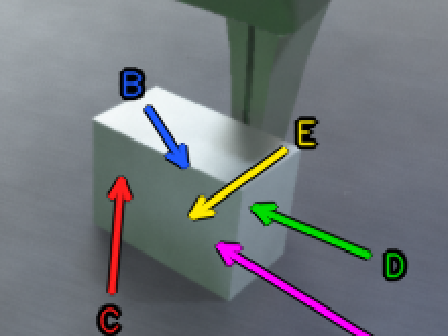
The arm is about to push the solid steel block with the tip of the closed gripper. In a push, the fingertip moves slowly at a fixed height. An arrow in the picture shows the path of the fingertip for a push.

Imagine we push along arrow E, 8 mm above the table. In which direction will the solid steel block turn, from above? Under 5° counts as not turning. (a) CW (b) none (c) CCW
b
